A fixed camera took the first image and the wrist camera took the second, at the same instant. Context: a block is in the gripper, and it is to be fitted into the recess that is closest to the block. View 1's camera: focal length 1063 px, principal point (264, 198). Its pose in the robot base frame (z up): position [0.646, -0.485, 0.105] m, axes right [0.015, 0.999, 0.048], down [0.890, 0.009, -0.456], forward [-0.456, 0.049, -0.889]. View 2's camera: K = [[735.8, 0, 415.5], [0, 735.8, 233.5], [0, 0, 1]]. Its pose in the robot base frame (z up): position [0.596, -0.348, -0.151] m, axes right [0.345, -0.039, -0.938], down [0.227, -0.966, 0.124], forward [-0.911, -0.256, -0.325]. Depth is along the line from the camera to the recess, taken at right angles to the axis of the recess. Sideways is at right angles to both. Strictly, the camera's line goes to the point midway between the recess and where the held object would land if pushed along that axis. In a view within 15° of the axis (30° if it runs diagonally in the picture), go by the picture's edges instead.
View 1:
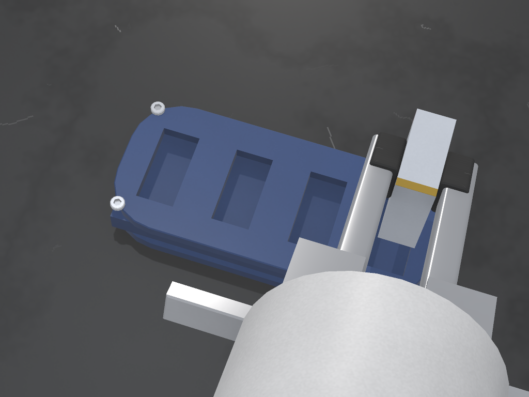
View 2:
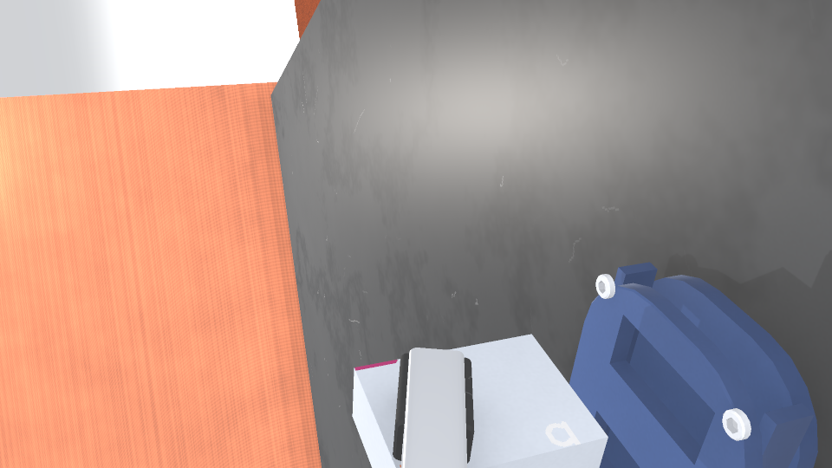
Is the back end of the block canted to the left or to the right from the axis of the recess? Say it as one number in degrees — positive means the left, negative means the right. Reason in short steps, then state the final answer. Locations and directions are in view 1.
Leading end at (406, 206)
30 mm back along its center line: (421, 164)
If it were straight, that would be at (421, 164)
The difference has a component of 0.0 px to the right
At about 3.15 px/mm, that's 0.0 / 3.15 = 0.0 mm
Its back end leans asin(0.0 / 30) = 0° that way
Answer: 0
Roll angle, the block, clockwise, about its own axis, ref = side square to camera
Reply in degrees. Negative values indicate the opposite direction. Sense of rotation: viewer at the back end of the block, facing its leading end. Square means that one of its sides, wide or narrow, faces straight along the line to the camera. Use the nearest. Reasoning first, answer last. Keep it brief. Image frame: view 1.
Across its leading end, its midline runs from (388, 201) to (424, 211)
Square to the camera, that would run from (388, 199) to (423, 212)
So it's rolled about 4° anticlockwise
Answer: -4
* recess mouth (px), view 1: (394, 234)
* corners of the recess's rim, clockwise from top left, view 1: (385, 193), (422, 204), (403, 276), (364, 264)
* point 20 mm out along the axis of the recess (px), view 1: (403, 209)
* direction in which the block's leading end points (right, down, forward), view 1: [-0.05, 0.46, 0.89]
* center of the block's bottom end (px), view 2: (561, 405)
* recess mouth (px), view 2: (656, 385)
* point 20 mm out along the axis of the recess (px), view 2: (573, 404)
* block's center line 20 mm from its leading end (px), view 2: (468, 427)
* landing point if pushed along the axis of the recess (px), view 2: (657, 383)
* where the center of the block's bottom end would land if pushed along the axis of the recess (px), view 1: (395, 234)
